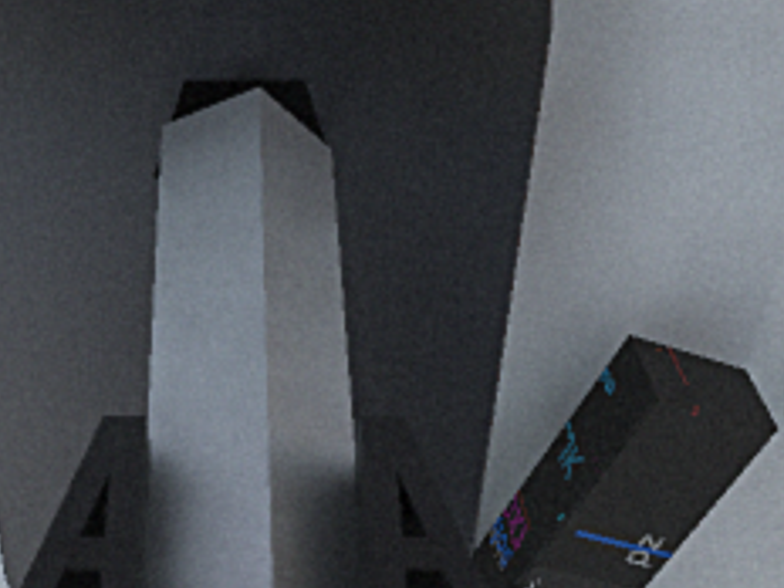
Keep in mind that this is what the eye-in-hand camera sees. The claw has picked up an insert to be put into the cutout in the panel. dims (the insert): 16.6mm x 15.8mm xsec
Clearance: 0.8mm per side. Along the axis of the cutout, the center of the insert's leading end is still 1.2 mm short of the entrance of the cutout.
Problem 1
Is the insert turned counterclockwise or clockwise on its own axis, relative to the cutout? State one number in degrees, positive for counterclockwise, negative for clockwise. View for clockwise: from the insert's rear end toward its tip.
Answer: 25

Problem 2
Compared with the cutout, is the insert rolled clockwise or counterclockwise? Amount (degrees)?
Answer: 25° counterclockwise

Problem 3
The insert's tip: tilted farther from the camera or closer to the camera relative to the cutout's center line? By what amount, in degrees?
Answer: 8° closer

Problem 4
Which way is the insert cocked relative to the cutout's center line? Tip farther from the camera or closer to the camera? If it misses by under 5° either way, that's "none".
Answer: closer

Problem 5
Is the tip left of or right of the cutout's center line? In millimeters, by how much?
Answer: 0 mm

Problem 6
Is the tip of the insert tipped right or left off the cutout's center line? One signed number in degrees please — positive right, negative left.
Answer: -1
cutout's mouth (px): (244, 150)
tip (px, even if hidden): (242, 154)
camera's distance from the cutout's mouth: 14.0 cm
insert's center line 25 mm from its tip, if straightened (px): (240, 307)
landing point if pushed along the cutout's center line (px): (242, 147)
